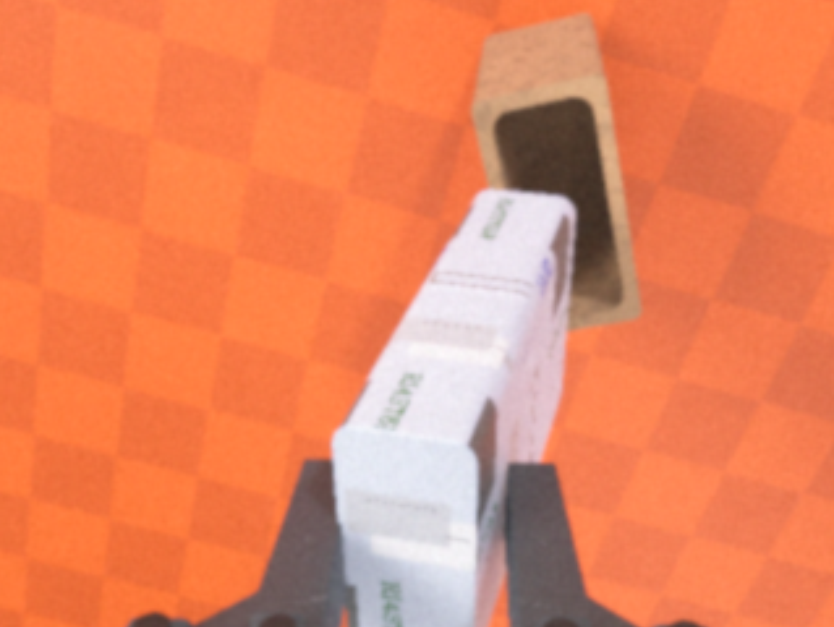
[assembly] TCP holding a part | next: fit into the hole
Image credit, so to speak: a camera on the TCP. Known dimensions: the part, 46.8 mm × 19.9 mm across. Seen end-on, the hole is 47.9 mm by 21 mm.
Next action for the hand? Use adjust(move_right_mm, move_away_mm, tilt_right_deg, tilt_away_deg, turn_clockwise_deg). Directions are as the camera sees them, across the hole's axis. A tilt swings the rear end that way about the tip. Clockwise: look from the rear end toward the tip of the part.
adjust(8.8, -10.6, 11, -2, -14)
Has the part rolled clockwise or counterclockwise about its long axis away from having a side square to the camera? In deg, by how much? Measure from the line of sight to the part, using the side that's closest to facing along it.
18.2 degrees counterclockwise
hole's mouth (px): (560, 216)
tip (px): (519, 303)
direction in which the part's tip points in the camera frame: [0.24, -0.58, 0.78]
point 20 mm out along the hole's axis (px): (562, 253)
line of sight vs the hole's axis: 20.6 degrees
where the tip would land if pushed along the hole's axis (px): (520, 264)
